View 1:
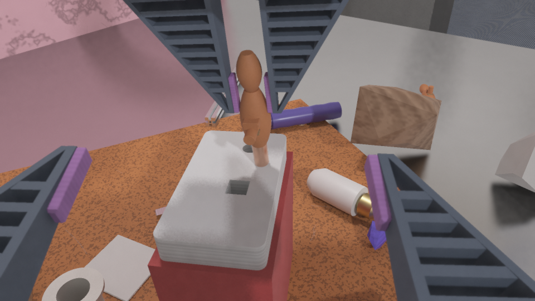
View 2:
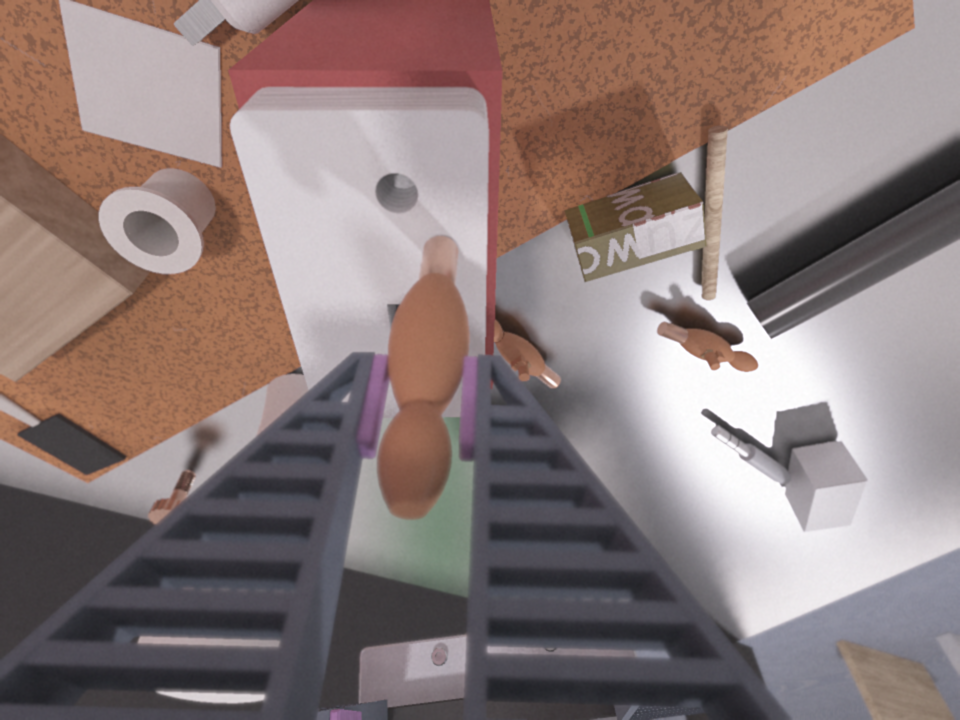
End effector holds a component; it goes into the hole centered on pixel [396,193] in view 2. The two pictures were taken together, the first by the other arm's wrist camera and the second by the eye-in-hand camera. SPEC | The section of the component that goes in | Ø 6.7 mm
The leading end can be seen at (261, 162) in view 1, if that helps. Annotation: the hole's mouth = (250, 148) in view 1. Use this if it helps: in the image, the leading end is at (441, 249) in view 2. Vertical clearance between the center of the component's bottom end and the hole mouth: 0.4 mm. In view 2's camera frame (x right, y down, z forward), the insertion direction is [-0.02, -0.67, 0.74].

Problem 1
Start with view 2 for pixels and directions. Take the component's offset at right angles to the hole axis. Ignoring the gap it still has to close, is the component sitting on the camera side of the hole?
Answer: No

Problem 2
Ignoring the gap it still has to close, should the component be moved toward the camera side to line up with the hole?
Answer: Yes

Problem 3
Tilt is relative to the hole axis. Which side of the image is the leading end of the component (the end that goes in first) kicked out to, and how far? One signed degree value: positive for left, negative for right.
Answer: -2°

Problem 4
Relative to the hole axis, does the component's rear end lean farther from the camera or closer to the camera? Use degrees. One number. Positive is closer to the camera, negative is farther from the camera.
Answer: -6
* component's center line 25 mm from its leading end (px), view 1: (255, 116)
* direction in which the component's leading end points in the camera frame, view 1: [0.09, 0.76, 0.64]
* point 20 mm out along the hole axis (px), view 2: (383, 253)
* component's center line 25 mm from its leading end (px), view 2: (429, 343)
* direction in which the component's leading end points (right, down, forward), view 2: [0.02, -0.73, 0.68]
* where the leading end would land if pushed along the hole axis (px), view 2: (441, 248)
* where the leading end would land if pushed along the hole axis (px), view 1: (261, 163)

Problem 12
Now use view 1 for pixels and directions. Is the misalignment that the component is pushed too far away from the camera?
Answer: No

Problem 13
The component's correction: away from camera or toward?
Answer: Away from the camera.
